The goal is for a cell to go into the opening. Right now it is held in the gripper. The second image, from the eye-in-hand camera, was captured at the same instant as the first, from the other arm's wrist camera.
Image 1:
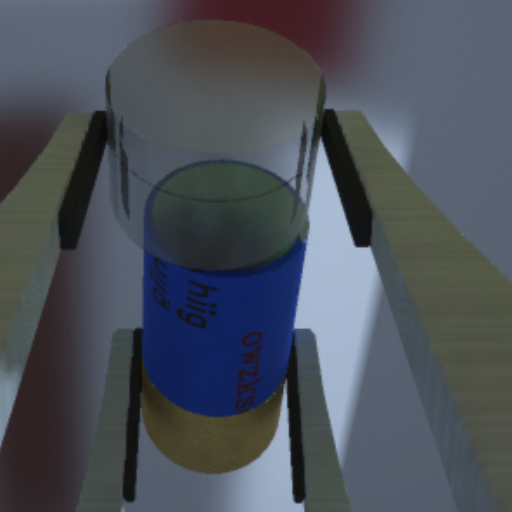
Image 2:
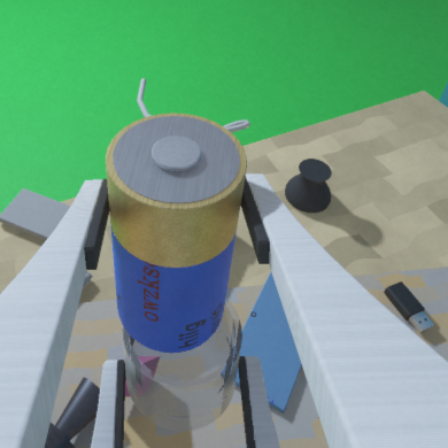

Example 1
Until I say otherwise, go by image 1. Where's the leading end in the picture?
(226,212)
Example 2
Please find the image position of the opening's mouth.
(210,189)
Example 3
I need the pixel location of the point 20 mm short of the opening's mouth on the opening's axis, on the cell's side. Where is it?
(206,259)
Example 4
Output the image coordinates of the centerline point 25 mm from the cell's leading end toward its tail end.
(219,299)
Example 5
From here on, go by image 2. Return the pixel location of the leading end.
(170,300)
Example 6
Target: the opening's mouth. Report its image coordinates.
(182,327)
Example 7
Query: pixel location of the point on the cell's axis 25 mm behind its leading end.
(172,250)
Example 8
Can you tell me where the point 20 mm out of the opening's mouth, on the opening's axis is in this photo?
(183,287)
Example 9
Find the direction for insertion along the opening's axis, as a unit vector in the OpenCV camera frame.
[0.01, 0.83, 0.56]
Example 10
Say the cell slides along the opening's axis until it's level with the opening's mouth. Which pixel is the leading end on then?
(170,318)
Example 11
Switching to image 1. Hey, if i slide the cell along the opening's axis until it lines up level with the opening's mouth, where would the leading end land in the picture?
(229,178)
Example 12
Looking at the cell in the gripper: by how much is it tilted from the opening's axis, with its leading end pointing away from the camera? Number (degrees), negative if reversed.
4
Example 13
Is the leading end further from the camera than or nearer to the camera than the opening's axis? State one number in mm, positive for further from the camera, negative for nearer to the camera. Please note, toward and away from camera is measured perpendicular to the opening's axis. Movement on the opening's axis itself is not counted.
3.2
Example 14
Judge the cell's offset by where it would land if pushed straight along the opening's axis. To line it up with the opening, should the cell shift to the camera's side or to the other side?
the camera's side
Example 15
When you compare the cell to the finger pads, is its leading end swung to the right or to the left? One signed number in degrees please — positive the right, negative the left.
3
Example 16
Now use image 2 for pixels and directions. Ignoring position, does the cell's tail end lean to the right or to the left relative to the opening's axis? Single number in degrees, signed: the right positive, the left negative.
1
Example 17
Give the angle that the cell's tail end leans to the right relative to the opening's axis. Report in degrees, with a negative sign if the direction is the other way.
1
